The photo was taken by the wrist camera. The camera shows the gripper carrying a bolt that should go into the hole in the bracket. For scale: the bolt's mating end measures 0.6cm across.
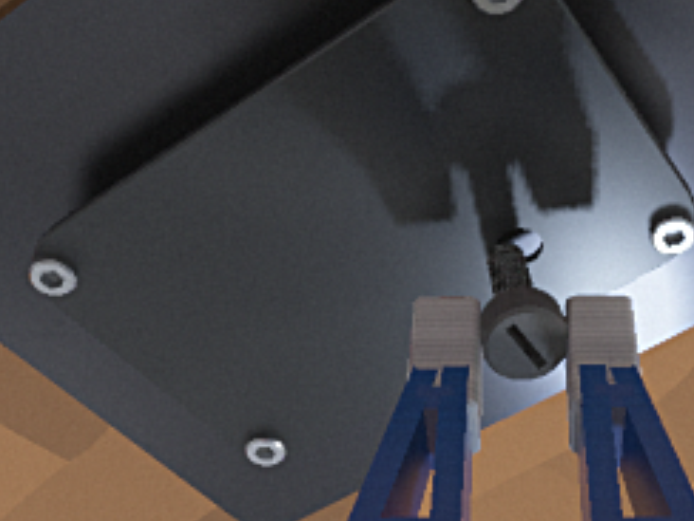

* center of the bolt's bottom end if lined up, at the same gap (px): [519, 249]
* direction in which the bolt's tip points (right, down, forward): [-0.10, -0.42, 0.90]
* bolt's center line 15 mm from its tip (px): [518, 313]
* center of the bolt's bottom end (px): [505, 259]

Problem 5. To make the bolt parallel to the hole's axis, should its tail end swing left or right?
left

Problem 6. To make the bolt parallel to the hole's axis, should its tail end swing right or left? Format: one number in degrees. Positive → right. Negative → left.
-4

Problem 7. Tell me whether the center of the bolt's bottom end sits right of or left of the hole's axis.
left
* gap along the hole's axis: 1 mm
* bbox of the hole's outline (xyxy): [496, 228, 542, 265]
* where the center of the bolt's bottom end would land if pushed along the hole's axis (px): [505, 256]

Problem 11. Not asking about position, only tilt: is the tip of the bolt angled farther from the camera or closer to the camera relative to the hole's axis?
farther

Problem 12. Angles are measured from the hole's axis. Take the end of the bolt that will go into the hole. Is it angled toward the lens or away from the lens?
Away from the lens
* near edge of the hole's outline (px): [517, 228]
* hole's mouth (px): [519, 247]

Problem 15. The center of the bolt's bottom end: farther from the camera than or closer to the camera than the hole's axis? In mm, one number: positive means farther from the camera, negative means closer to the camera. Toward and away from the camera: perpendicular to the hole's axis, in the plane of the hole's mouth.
2
